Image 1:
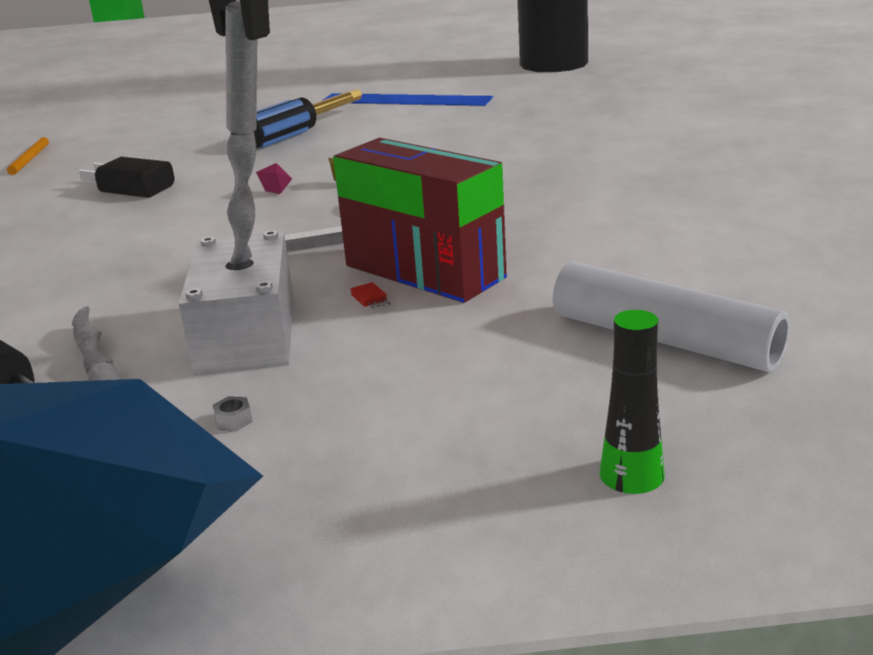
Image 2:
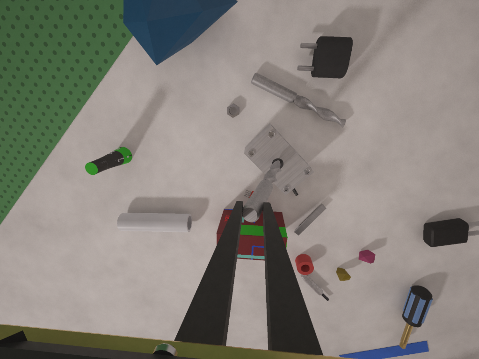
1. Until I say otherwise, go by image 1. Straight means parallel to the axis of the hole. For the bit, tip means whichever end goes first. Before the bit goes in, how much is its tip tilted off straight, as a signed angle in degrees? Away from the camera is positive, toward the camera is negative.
+11°
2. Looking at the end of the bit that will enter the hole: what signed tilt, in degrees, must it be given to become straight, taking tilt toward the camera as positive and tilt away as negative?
11°
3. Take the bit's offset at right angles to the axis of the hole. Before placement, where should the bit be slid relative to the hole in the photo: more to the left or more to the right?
It should be slid more to the left.
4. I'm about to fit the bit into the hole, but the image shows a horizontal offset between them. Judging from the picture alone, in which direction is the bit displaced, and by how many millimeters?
Right, 1 mm.
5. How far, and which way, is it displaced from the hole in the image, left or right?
1 mm right
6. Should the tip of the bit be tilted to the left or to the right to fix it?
The tip should be tilted to the right.
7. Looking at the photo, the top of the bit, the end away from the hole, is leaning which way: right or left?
right
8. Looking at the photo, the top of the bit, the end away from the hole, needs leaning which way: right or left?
left
